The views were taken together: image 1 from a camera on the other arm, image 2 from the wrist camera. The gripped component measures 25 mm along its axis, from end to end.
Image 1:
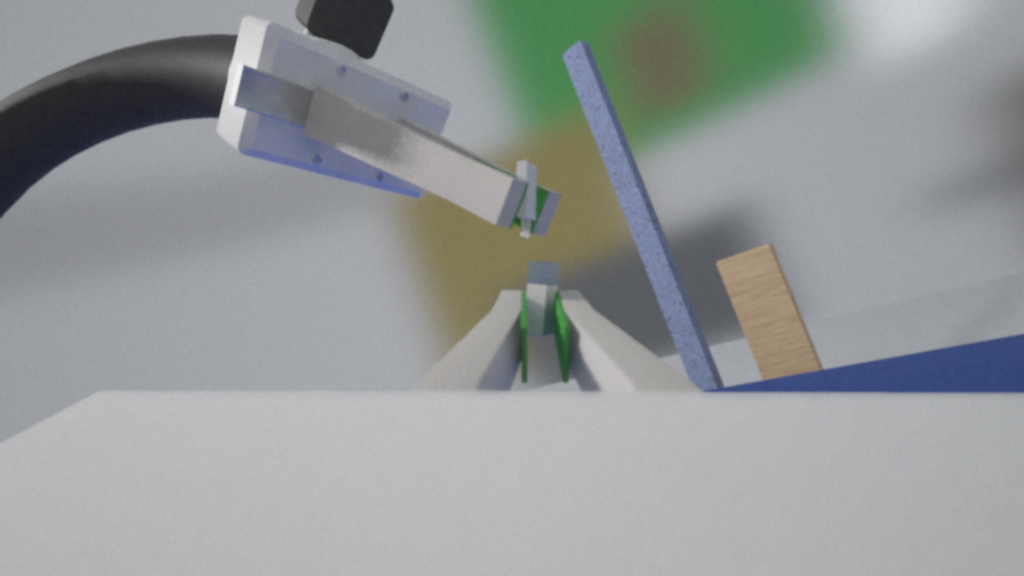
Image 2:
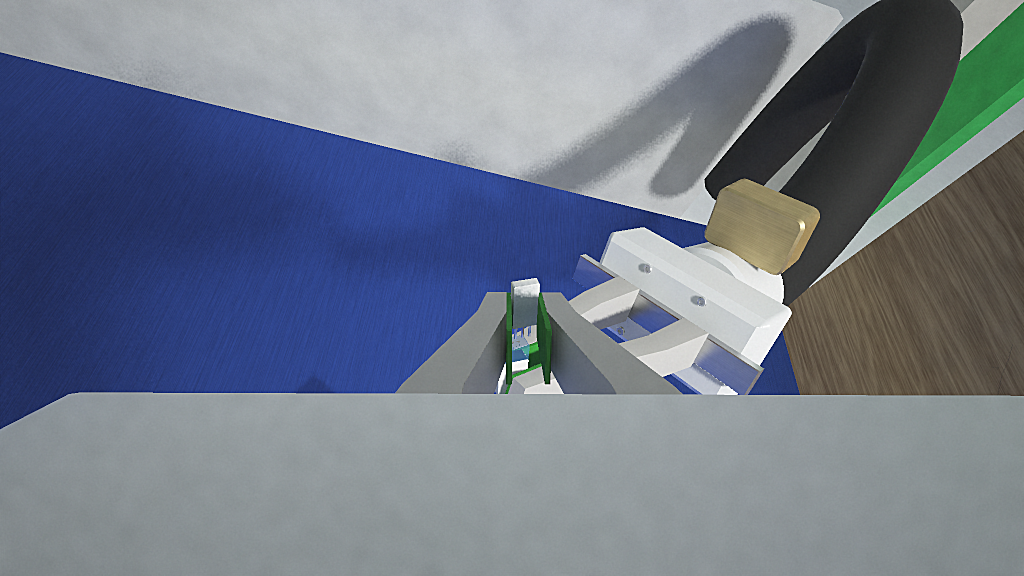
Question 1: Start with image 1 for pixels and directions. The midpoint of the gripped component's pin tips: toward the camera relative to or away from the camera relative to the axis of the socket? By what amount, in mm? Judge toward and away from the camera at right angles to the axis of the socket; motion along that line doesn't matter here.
Away, 1.8 mm

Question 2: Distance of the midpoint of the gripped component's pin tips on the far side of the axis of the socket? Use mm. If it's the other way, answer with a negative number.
+1.8

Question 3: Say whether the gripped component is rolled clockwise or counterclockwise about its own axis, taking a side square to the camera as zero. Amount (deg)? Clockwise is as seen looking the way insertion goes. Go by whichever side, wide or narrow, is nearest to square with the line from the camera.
Clockwise, 25°

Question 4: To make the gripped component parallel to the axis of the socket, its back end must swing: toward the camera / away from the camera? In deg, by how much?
Toward, 4°

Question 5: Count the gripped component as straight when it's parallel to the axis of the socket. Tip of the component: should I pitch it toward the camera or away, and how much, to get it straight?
Away, 4°

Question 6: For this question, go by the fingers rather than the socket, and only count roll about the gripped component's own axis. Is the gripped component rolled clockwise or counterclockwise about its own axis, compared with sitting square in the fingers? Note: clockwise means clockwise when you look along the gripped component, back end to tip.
Counterclockwise

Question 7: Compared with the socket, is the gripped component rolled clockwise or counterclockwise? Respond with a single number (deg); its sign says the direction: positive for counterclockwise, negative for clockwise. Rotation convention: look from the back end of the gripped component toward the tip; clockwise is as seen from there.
-3

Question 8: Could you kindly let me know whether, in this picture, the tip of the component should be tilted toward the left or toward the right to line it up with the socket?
The tip should be tilted toward the left.

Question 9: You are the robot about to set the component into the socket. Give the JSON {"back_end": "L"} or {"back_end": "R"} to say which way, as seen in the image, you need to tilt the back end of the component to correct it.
{"back_end": "R"}

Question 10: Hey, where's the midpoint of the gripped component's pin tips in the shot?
(525, 236)

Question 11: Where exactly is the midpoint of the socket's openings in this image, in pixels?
(544, 262)

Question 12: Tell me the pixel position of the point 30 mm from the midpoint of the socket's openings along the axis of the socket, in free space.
(552, 171)

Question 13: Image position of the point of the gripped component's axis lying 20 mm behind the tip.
(526, 178)

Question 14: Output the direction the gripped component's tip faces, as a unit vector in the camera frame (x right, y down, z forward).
[-0.02, 1.00, -0.05]

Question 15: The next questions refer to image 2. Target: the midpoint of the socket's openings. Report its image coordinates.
(511, 342)

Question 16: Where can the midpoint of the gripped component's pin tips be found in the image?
(522, 336)

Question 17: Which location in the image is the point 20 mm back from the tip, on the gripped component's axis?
(524, 293)

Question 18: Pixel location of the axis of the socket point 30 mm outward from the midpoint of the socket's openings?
(516, 274)

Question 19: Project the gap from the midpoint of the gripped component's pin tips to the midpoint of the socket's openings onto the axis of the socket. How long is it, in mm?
8.1 mm

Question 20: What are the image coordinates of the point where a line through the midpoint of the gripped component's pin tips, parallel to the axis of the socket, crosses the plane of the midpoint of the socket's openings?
(520, 354)

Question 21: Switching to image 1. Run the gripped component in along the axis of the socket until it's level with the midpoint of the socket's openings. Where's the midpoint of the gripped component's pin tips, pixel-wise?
(523, 260)
